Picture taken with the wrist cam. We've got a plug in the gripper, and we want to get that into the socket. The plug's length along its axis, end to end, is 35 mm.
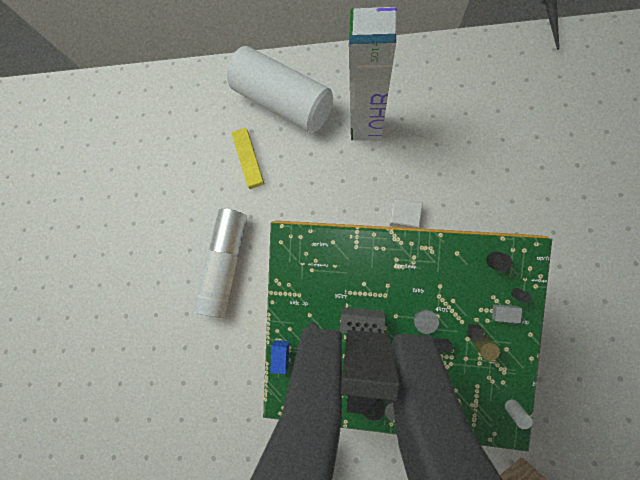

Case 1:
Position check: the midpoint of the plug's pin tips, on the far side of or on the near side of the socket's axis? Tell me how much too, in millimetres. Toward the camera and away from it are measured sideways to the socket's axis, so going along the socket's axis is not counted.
Far side, 0.1 mm
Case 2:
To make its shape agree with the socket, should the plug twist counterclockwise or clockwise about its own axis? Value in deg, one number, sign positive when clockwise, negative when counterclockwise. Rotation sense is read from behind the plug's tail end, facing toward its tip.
0
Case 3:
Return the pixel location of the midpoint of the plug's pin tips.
(366, 329)
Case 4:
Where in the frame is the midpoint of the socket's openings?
(362, 325)
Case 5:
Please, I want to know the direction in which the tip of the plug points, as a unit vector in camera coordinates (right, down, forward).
[0.12, -0.08, 0.99]
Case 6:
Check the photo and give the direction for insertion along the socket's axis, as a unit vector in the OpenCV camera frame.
[0.12, -0.08, 0.99]
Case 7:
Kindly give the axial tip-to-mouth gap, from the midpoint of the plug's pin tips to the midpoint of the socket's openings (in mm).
3.1 mm
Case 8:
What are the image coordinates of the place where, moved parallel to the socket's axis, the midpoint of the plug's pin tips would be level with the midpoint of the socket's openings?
(366, 325)
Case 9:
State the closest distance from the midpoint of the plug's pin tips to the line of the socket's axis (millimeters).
1.3 mm
